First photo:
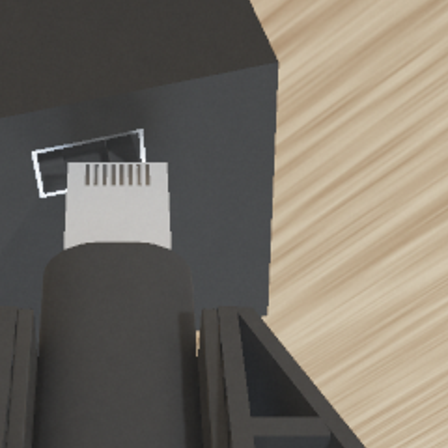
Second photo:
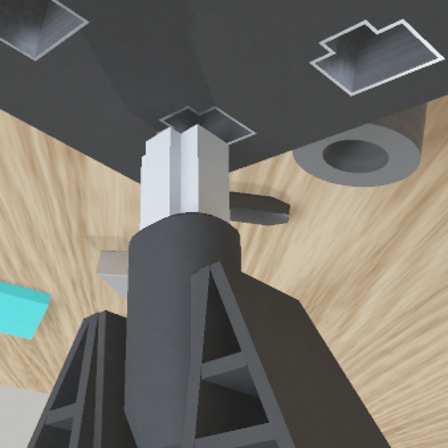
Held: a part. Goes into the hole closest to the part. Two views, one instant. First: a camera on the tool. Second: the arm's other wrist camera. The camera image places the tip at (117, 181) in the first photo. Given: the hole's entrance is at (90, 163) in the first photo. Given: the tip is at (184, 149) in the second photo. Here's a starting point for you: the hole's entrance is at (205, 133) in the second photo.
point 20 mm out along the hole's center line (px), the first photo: (125, 297)
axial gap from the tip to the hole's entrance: 2.5 mm
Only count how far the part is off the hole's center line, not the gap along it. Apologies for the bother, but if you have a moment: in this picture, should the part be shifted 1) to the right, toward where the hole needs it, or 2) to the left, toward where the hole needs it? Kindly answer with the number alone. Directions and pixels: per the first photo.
2
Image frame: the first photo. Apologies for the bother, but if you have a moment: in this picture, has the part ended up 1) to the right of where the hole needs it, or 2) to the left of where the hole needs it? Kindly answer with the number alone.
1
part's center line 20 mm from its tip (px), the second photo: (184, 270)
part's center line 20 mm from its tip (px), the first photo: (117, 315)
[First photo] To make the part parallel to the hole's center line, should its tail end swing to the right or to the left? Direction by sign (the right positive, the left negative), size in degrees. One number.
11
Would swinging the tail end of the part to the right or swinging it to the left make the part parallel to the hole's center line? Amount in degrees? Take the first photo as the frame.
right, 11°
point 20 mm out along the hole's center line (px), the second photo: (181, 258)
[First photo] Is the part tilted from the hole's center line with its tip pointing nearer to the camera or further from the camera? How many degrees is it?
further, 5°
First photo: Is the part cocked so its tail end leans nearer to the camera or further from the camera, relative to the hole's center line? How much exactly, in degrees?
nearer, 5°
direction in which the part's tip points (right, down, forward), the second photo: [0.00, -0.94, 0.33]
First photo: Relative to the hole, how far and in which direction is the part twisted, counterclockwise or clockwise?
It's twisted 5° clockwise.
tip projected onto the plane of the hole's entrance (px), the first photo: (113, 166)
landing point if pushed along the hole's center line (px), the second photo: (187, 134)
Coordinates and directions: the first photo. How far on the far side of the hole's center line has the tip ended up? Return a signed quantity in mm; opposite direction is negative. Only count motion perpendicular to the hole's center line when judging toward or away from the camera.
1.5
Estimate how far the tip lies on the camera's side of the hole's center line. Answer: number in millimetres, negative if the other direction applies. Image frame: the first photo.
-1.5
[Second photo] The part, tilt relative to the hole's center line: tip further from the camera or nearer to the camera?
further
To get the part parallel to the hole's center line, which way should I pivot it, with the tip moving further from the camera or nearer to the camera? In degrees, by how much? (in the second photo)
nearer, 7°
